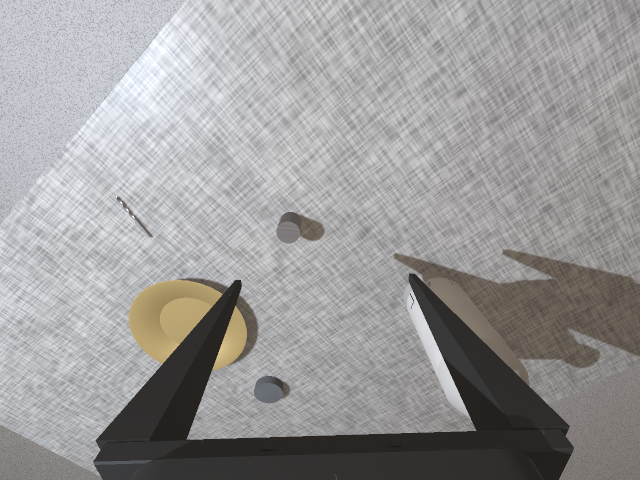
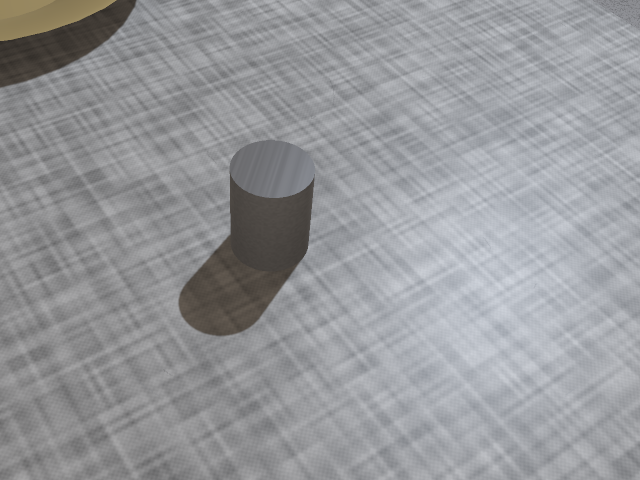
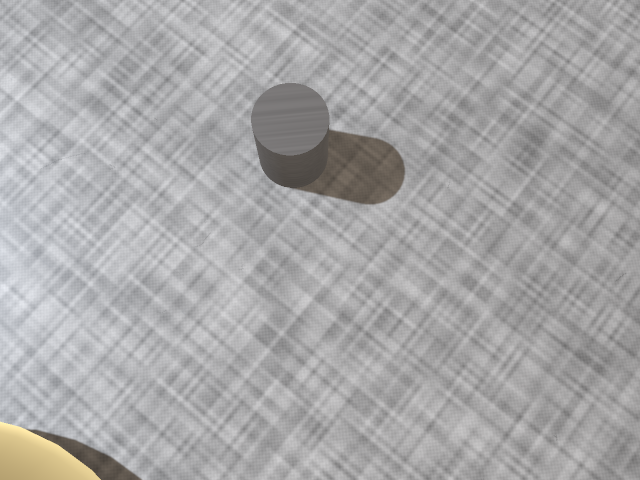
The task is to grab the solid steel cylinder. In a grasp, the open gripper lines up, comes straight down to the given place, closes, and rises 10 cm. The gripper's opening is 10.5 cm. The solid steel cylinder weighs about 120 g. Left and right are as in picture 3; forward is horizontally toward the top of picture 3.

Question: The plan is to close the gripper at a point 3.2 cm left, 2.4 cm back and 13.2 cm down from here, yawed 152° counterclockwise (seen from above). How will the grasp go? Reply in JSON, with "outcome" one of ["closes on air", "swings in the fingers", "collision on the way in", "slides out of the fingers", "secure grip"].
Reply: {"outcome": "secure grip"}
